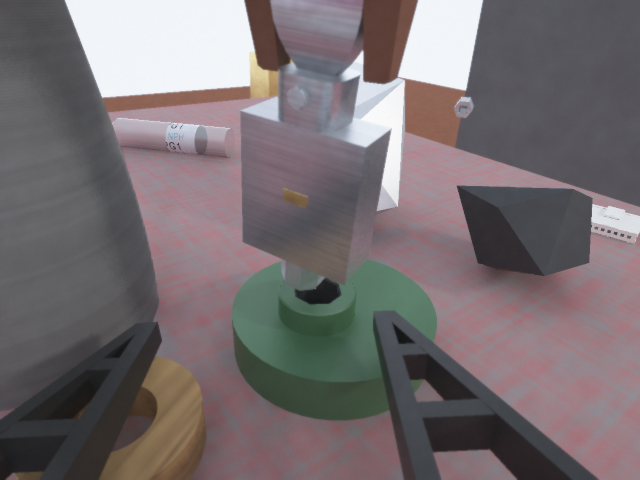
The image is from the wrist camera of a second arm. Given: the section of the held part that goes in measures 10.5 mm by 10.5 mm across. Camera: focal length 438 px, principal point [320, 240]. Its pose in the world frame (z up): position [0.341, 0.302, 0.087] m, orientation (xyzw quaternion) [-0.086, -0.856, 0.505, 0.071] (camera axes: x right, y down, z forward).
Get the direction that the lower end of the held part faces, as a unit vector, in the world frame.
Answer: [0.03, -0.11, -0.99]
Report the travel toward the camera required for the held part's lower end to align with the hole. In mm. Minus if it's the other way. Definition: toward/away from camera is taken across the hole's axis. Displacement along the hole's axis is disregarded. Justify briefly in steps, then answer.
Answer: Lower end at [302, 278], hole at [317, 290]
Gap along the axis ≈ 4.9 mm
Pushed straight in, it lands at [302, 294]
Its miss has a component of 4.4 px toward the camera
Scale that way ≈ 2.22 px/mm
Offset = 4.4 / 2.22 = 2.0 mm
Answer: -2.0
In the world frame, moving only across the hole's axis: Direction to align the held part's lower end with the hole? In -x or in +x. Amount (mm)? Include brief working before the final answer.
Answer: Move right ≈ 3.9 mm, along [-0.98, 0.22, 0.00]
Move away from the camera ≈ 2.0 mm, along [-0.22, -0.98, 0.00]
x: 3.9 × -0.98 + 2.0 × -0.22 = -4.3 mm
Answer: -x, 4.3 mm
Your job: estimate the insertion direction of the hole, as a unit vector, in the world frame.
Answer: [0.00, 0.00, -1.00]
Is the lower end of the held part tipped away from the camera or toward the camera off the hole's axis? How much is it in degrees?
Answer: away, 6°
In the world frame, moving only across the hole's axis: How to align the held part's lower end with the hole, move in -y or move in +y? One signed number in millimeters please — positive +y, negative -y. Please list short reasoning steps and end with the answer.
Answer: Move right ≈ 3.9 mm, along [-0.98, 0.22, 0.00]
Move away from the camera ≈ 2.0 mm, along [-0.22, -0.98, 0.00]
y: 3.9 × 0.22 + 2.0 × -0.98 = -1.1 mm
Answer: -1.1
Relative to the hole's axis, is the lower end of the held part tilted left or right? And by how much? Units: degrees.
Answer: left, 3°
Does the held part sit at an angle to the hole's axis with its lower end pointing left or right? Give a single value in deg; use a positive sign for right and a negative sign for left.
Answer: -3
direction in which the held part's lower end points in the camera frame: [-0.08, 0.82, 0.57]
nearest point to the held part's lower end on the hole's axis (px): [318, 274]
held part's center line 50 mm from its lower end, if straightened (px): [307, 70]
